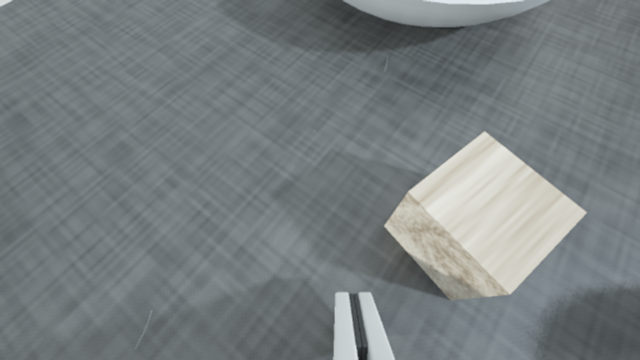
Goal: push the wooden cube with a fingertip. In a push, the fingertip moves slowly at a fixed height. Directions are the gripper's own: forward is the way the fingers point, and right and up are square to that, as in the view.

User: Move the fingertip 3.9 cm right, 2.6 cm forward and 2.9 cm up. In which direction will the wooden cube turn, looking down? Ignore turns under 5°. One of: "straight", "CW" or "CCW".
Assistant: CW

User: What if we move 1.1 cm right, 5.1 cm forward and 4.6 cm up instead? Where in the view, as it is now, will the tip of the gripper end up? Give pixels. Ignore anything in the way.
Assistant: (367, 157)

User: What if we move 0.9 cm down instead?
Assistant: (351, 340)

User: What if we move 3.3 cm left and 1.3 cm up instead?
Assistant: (253, 287)

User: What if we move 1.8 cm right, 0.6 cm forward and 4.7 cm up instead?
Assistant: (411, 179)
